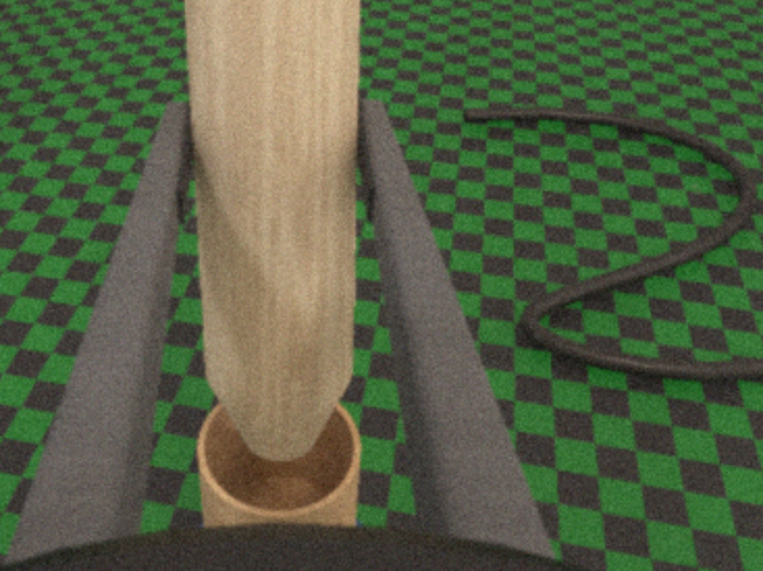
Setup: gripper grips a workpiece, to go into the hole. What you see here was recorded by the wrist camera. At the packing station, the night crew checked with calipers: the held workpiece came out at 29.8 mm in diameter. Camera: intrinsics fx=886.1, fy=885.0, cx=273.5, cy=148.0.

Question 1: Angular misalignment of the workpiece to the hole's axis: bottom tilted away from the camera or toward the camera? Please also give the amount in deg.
12° toward
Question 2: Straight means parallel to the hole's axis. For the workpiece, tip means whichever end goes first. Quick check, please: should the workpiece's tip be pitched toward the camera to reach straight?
No
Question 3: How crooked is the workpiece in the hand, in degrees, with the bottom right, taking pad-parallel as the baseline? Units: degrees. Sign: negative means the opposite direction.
0
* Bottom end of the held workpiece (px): [280, 437]
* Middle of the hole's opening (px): [279, 443]
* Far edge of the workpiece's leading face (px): [280, 414]
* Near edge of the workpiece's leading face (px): [280, 461]
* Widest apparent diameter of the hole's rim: 150 px
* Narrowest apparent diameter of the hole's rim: 124 px
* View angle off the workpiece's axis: 50°
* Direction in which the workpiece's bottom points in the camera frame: [0.02, 0.93, 0.38]
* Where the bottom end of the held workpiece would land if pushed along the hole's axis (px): [280, 449]
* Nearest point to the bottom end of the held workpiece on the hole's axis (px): [278, 431]
